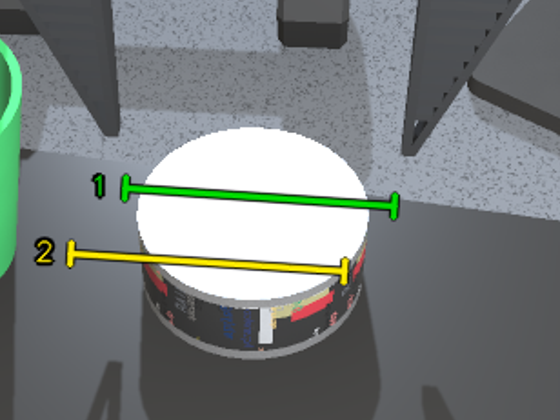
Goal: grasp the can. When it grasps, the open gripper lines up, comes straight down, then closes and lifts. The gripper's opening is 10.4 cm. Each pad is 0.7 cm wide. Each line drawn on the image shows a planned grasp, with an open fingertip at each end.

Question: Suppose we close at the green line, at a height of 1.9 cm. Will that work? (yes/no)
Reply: yes
